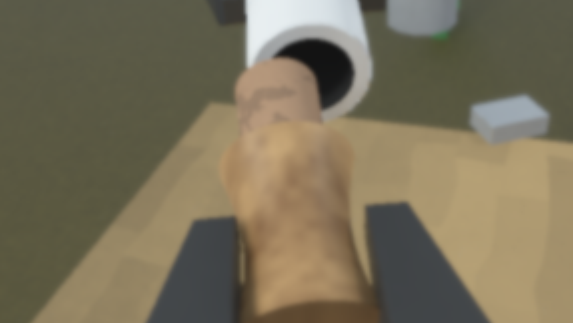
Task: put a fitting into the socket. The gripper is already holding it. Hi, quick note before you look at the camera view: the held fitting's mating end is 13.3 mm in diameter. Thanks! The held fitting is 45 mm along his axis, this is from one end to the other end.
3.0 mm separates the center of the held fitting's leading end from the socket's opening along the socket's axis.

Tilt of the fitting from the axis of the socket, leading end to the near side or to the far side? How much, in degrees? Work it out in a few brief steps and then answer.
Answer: If it were straight, the fitting would be seen about 36° from end-on
It's seen about 47° from end-on
Its rear end leans 47 - 36 = 11° to the far side, so its leading end points to the near side
So: Near side, 11 degrees

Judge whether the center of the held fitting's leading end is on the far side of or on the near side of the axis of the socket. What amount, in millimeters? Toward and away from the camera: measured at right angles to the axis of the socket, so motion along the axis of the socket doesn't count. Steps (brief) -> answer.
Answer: Leading end at [275, 86], socket at [310, 77]
Gap along the axis ≈ 3.0 mm
Pushed straight in, it lands at [274, 75]
Its miss has a component of 4.7 px to the near side
Scale that way ≈ 5.0 px/mm
Offset = 4.7 / 5.0 = 0.9 mm
So: Near side, 0.9 mm

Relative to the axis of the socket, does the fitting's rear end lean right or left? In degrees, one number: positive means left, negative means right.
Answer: -3

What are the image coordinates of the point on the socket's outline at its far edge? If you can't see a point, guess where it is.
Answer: [312, 113]

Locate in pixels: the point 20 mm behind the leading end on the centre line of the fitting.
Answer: [289, 184]

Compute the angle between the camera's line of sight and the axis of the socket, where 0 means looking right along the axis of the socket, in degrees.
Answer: 35 degrees
